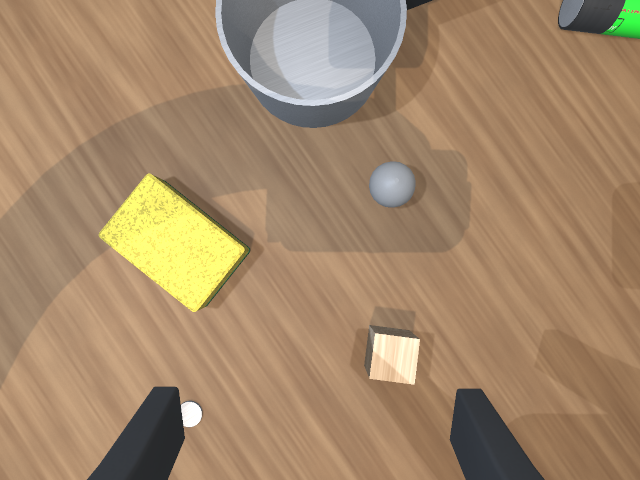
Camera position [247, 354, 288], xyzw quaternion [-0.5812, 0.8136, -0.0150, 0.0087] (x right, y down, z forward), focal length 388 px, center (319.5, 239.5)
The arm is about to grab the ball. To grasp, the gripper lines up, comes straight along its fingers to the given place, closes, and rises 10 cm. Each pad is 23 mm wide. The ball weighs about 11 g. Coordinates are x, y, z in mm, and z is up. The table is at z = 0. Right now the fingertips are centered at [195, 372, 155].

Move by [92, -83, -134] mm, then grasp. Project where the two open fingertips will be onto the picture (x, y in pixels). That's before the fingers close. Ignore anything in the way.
[322, 168] and [454, 169]

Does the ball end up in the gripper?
Yes.

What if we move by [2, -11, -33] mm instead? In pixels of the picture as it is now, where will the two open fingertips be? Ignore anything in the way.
[233, 369] and [449, 370]

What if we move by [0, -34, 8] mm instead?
[275, 389] and [562, 391]

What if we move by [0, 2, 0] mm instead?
[176, 416] and [447, 417]

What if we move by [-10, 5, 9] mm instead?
[166, 461] and [458, 462]

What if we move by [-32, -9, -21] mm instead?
[249, 463] and [484, 464]

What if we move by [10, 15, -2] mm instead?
[134, 398] and [401, 400]

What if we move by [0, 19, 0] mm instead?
[128, 432] and [400, 434]
